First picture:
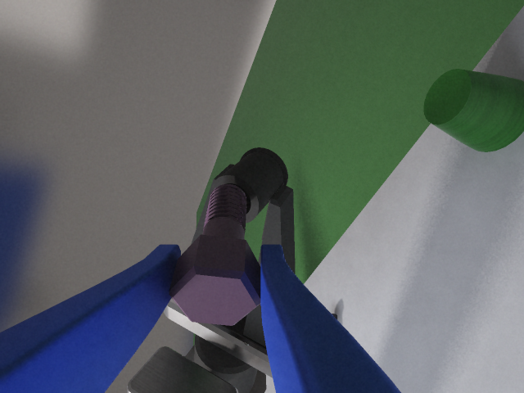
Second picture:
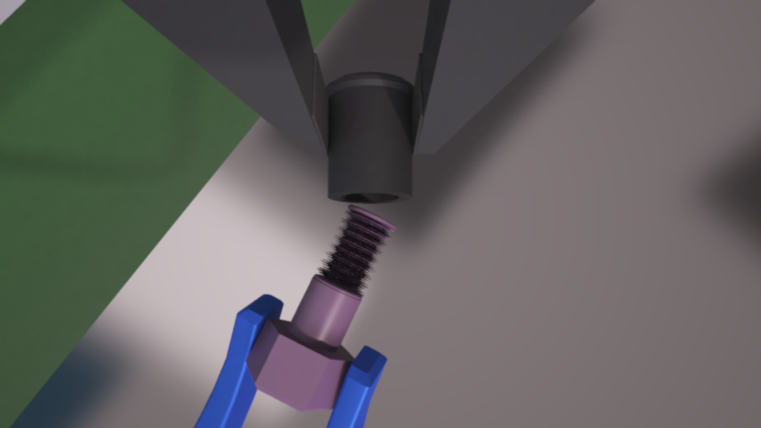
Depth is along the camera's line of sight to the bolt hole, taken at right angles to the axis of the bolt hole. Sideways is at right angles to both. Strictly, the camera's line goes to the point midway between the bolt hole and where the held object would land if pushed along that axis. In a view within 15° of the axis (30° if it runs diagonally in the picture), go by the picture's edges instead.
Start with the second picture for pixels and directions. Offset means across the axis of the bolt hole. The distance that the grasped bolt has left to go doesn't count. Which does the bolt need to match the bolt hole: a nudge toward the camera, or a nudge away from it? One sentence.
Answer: It needs a nudge toward the camera.

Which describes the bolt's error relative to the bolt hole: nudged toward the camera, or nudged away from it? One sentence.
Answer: It's nudged away from the camera.

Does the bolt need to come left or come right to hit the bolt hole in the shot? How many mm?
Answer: Left, 0.7 mm

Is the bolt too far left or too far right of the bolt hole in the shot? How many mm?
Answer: Right, 0.7 mm

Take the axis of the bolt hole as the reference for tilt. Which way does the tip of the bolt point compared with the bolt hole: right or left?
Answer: Right

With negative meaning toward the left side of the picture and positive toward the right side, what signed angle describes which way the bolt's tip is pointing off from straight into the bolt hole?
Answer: +26°
